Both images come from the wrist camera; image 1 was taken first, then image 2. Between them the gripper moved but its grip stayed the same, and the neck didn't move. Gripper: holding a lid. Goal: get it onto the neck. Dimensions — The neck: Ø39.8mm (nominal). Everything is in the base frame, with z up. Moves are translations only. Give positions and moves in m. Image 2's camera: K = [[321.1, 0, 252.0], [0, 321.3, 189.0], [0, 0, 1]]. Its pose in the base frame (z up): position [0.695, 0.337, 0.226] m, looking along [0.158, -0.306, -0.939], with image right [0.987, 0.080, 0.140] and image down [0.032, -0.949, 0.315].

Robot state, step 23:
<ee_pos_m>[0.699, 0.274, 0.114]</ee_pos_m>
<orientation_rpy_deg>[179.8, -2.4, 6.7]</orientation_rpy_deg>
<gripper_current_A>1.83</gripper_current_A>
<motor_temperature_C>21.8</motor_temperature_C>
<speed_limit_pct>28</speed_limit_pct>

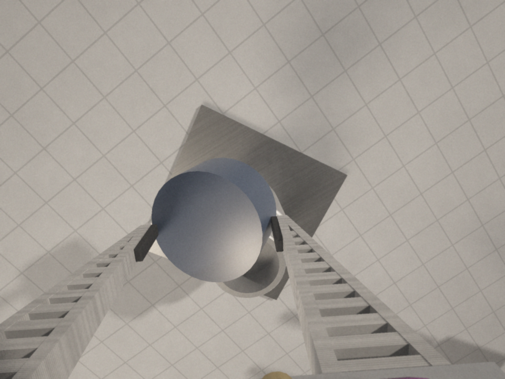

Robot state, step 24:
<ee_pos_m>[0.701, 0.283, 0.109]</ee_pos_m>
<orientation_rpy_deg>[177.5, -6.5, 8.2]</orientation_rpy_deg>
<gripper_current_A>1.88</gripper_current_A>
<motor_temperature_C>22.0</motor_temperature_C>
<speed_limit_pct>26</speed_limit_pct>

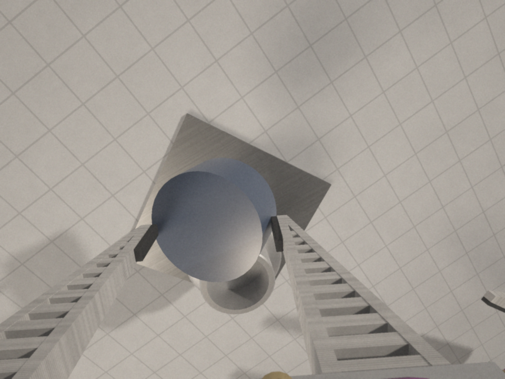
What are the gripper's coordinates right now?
[0.701, 0.283, 0.109]
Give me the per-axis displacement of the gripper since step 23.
[0.002, 0.009, -0.005]
